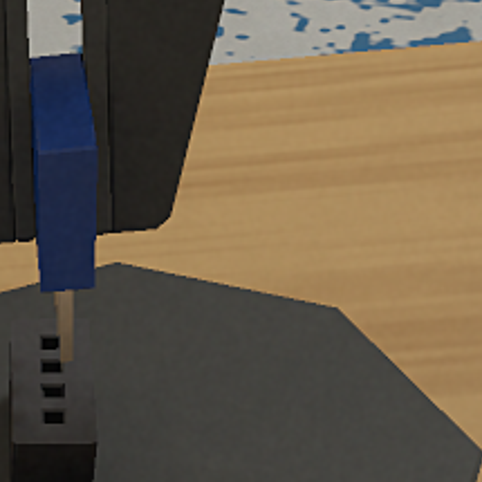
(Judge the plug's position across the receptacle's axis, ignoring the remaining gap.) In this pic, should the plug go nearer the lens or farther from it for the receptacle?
Nearer

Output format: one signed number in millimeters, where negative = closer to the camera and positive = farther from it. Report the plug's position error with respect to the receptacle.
1.3

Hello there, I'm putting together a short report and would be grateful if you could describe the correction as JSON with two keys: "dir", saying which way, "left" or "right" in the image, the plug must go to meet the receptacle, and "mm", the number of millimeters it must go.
{"dir": "left", "mm": 0.8}

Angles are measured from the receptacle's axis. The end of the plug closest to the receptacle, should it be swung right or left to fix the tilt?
It should be swung left.

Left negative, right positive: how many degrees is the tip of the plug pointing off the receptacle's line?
3°
